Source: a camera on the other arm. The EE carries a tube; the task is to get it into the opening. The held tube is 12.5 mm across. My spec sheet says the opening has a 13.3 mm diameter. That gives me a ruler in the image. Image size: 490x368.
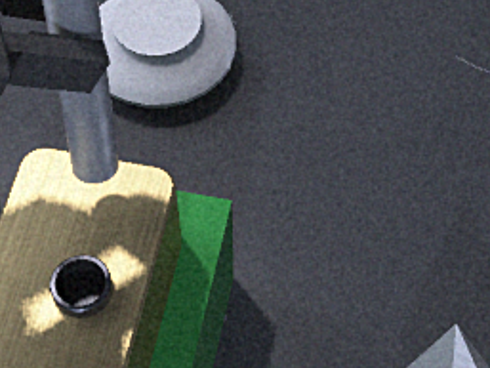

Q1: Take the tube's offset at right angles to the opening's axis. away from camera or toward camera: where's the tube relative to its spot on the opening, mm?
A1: away from camera, 26.1 mm
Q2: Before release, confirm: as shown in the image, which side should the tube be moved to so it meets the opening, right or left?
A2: Left
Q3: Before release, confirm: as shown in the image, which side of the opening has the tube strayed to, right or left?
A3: Right
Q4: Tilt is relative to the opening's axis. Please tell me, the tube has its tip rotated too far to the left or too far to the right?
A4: Too far to the left.
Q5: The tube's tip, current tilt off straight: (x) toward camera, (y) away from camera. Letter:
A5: x
